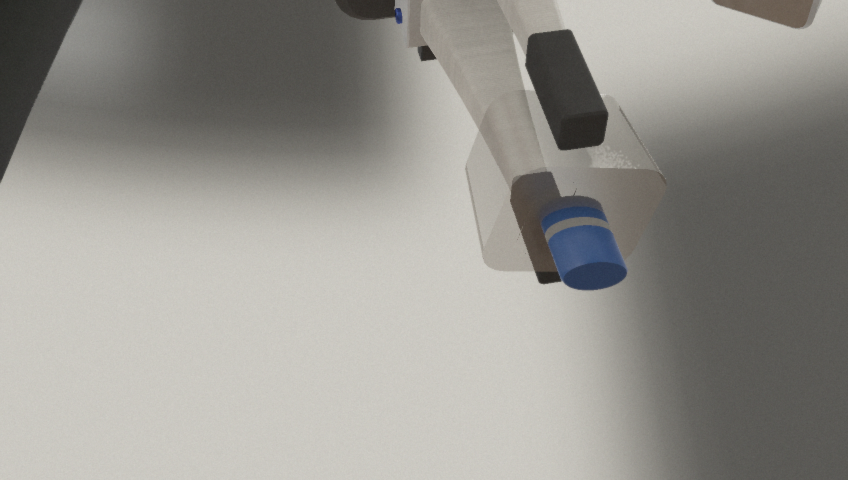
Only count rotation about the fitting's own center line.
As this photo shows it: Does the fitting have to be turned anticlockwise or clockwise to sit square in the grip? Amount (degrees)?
13 degrees anticlockwise

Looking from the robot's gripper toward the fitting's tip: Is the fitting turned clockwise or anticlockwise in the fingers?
Anticlockwise

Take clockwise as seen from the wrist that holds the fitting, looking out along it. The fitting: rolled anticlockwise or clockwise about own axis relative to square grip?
Anticlockwise
